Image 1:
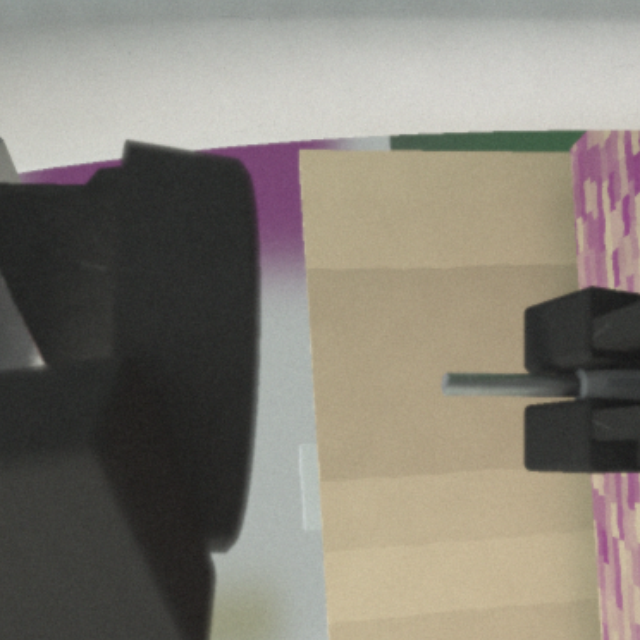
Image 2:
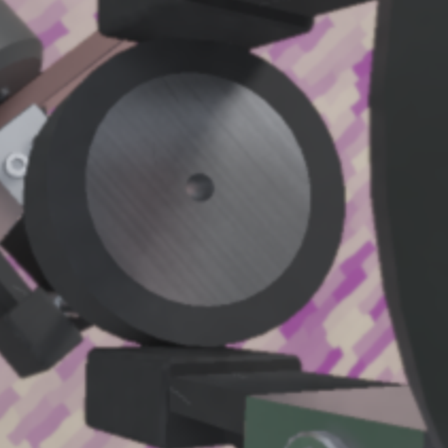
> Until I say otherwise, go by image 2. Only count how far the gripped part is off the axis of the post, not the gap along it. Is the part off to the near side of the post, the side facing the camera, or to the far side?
near
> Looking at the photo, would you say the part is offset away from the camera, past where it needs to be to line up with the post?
No
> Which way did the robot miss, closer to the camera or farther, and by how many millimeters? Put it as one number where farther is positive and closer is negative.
-12.6 mm
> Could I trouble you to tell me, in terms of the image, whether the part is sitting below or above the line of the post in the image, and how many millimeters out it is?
Above, 17.1 mm
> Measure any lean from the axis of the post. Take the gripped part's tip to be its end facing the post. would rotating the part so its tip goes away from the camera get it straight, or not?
no
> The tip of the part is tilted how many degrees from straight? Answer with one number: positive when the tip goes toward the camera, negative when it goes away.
-8°
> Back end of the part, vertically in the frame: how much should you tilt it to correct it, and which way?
8°, down
